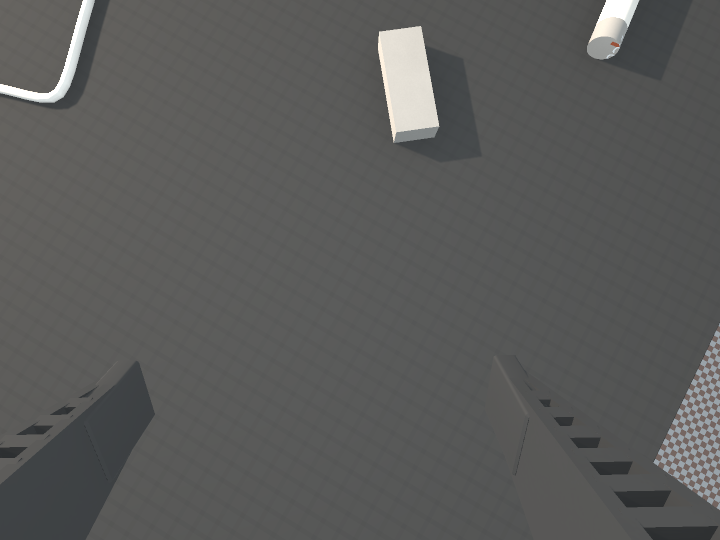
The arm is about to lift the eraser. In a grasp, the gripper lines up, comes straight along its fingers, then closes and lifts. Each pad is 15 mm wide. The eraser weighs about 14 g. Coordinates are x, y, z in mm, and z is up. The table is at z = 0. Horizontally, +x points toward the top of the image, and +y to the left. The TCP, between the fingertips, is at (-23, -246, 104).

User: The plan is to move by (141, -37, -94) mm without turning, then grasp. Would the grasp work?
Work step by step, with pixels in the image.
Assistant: Open fingertips: (327, 86) and (485, 84)
Their height above the table: 9 mm
Way in: clear.
The fingers overlap it by 8 mm from their tips.
Width at the pads: 24 mm
Once gripped, the pads press on it about 5° from head-on.
Weight: about 14 g
Center of mass: (407, 85)
The pads can hold that.
Answer: Yes
